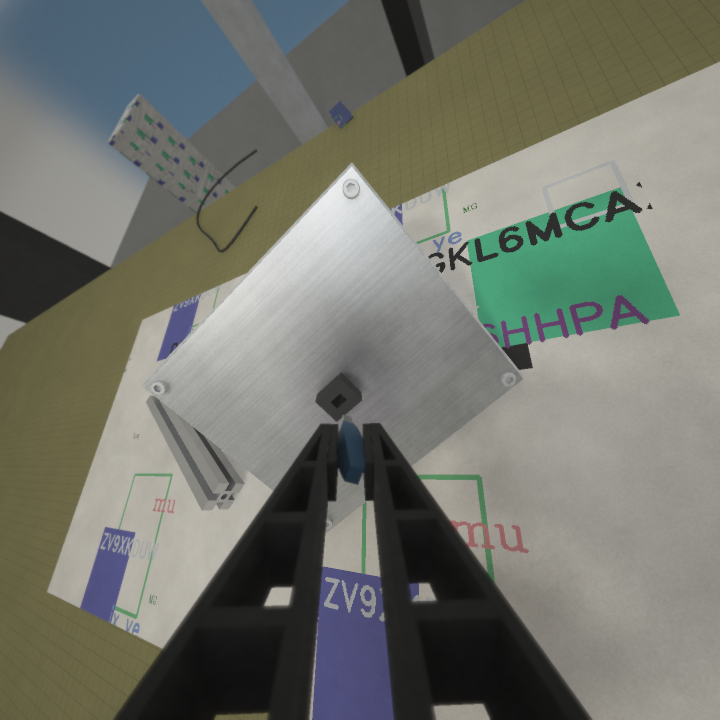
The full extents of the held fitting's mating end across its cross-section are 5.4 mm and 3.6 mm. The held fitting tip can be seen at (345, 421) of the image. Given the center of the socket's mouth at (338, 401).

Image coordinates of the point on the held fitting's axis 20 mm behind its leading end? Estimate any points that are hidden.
(349, 444)

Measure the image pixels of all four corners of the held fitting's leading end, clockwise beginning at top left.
(343, 414), (351, 416), (346, 428), (338, 426)

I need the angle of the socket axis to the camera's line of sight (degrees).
24

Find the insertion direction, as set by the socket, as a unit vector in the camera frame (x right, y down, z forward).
[-0.03, -0.29, 0.96]

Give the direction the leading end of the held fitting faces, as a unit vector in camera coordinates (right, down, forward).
[-0.12, -0.19, 0.97]

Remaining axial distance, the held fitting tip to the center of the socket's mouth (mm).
9.7 mm

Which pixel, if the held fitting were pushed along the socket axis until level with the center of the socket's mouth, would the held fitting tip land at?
(345, 410)

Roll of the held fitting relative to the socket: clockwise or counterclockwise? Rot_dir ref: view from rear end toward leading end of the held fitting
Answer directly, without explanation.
Counterclockwise

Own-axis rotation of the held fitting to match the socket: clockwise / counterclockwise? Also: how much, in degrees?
27° clockwise

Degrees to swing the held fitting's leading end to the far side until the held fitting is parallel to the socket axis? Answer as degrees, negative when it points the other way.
-6

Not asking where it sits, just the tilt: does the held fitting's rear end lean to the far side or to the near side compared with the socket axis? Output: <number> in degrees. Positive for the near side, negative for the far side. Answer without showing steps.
6

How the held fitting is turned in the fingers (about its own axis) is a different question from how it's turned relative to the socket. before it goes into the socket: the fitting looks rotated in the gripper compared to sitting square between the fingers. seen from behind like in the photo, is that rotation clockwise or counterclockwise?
clockwise

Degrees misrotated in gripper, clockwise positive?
+20°

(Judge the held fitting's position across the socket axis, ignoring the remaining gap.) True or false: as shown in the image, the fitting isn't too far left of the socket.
True

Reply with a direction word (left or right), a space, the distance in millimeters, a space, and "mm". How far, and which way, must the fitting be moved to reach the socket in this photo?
left 3.1 mm

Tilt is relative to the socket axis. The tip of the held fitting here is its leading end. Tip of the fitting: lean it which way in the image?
Right

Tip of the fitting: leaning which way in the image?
Left

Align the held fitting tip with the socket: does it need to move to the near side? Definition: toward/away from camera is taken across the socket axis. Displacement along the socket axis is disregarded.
Yes

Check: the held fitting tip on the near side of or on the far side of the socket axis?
Far side

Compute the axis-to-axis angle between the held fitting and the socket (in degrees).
7
